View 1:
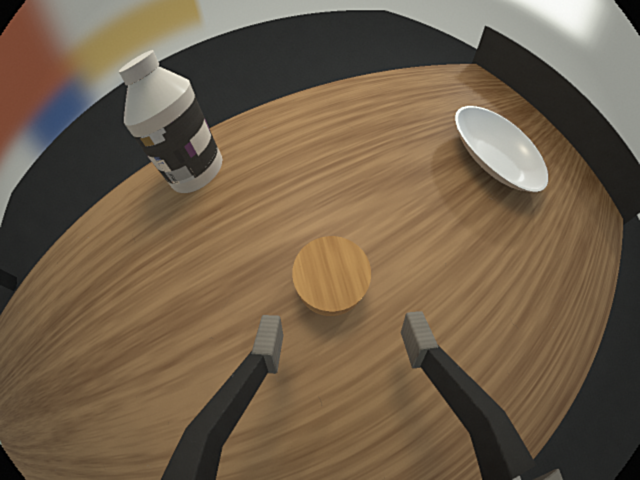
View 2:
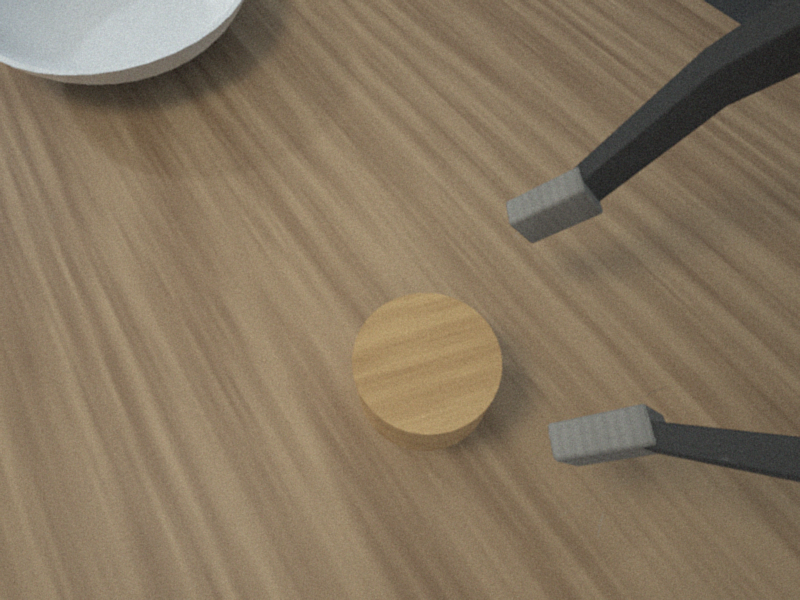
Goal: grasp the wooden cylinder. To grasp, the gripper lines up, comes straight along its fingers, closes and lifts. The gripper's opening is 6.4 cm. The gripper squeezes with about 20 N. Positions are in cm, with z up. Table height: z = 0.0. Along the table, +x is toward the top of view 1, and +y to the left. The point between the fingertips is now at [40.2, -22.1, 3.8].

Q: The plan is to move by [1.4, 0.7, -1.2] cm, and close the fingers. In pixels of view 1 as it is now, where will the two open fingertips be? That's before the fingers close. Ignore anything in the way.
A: [275, 303] and [384, 302]

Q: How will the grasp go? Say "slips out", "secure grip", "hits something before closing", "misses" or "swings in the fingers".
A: slips out
